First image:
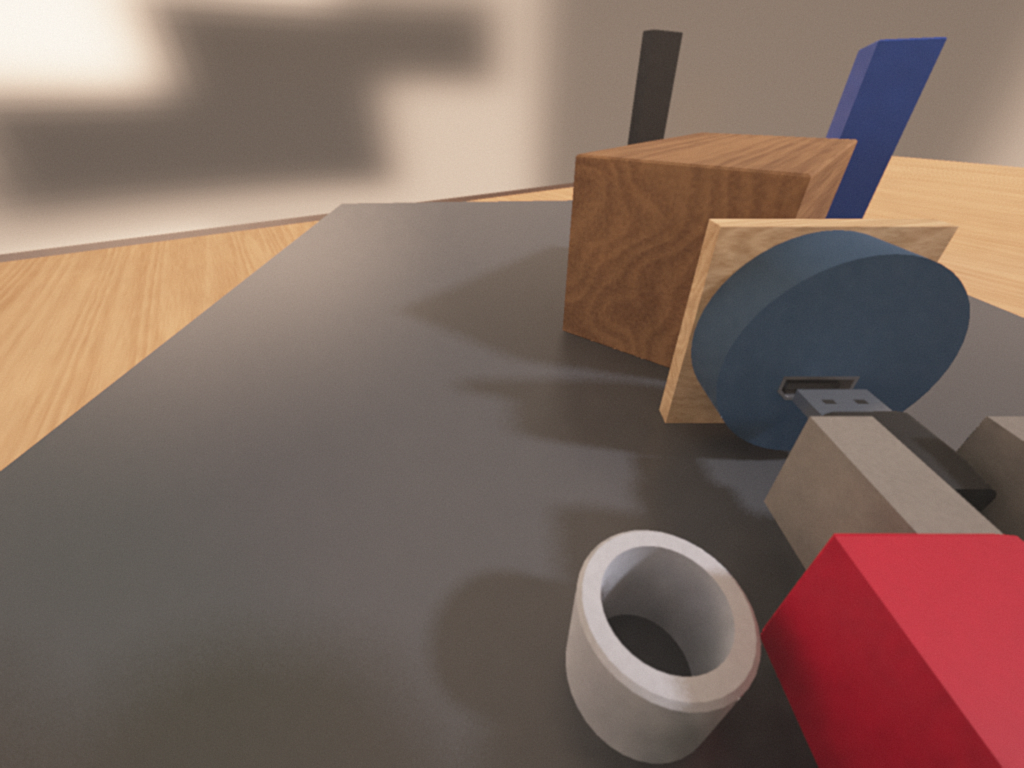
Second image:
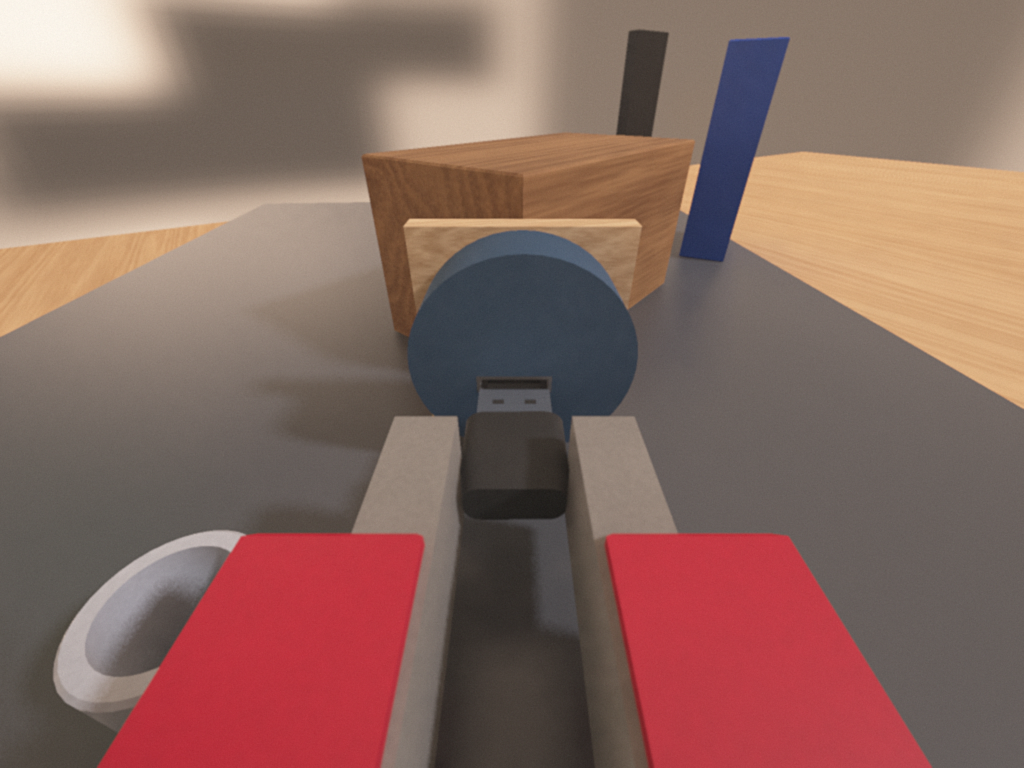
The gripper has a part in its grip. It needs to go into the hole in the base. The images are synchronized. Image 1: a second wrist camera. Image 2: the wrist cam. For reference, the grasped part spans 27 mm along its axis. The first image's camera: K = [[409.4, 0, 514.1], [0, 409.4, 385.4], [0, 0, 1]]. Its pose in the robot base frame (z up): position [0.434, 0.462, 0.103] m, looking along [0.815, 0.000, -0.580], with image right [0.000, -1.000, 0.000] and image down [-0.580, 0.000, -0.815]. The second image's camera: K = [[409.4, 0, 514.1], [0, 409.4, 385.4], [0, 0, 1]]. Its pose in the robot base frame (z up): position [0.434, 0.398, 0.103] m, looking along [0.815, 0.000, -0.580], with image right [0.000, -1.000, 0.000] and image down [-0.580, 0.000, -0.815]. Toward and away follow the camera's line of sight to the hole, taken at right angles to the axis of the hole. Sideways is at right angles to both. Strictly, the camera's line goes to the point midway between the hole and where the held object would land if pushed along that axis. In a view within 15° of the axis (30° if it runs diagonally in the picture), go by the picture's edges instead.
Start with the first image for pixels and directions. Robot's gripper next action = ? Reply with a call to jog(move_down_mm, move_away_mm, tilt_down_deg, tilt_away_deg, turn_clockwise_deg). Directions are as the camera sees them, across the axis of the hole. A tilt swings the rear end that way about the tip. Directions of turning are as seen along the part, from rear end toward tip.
jog(0.1, 0.1, 0, 0, 0)
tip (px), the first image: (826, 397)
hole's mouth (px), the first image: (815, 388)
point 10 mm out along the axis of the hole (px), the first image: (847, 418)
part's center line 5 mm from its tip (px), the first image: (842, 413)
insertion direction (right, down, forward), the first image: [0.00, -0.58, 0.81]
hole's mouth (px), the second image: (514, 388)
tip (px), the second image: (514, 397)
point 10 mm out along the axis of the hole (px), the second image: (514, 418)
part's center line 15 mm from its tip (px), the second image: (514, 449)
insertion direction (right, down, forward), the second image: [0.00, -0.58, 0.81]
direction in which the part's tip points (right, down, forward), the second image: [0.00, -0.58, 0.81]
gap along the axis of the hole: 3 mm
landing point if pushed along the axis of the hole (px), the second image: (514, 387)
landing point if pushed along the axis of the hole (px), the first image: (816, 387)
